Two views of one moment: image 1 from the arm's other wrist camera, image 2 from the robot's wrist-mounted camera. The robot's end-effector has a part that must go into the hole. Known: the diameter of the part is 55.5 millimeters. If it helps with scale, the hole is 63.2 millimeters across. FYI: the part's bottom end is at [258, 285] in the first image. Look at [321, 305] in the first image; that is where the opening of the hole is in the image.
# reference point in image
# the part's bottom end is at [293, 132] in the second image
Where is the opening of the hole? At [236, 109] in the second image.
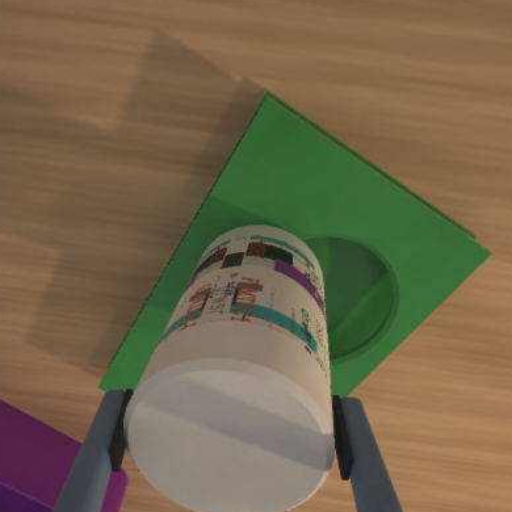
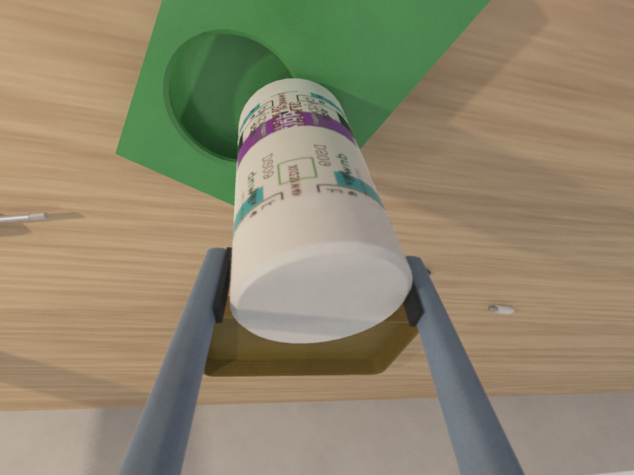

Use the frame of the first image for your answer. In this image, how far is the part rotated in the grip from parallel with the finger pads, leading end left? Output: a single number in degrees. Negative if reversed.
-6
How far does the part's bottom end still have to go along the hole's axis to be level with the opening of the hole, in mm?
2 mm
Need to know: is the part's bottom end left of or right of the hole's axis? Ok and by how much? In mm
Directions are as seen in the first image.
Left, 27 mm
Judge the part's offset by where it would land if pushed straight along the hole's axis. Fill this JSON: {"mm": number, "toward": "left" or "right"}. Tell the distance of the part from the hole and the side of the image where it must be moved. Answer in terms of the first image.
{"mm": 27, "toward": "right"}
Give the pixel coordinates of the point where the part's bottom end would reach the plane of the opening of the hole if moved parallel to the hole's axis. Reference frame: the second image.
[293, 130]
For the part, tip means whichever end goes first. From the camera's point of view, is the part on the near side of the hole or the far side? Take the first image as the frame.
The near side.
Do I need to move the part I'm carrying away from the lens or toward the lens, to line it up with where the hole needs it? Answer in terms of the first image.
I need to move it away from the lens.
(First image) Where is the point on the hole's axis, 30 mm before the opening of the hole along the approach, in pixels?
[327, 343]
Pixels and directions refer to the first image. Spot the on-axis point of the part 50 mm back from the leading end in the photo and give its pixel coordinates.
[246, 345]
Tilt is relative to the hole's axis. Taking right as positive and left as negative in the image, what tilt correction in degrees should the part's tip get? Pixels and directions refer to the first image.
-3°
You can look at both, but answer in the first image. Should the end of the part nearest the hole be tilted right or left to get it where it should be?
left
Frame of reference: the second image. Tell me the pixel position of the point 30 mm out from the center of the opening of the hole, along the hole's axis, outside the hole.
[229, 139]
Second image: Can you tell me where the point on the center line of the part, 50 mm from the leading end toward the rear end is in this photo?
[304, 194]
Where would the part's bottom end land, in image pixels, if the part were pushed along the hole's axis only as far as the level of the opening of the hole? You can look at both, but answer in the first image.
[258, 283]
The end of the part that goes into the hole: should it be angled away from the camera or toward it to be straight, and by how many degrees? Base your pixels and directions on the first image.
Toward the camera, 3°
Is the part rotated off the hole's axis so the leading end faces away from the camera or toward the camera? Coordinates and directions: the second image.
Toward
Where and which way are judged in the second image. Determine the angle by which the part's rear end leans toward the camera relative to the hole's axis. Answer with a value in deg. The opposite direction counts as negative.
-2
